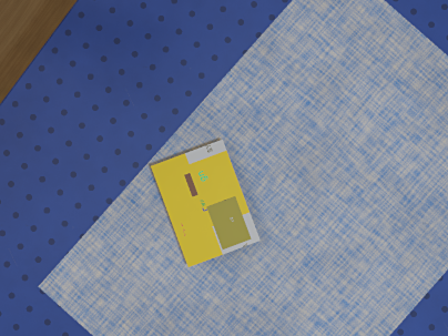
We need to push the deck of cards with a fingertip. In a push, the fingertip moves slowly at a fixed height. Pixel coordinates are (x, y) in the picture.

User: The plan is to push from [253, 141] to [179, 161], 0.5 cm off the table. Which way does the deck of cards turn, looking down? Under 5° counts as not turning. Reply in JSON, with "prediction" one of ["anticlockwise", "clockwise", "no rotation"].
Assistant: {"prediction": "anticlockwise"}
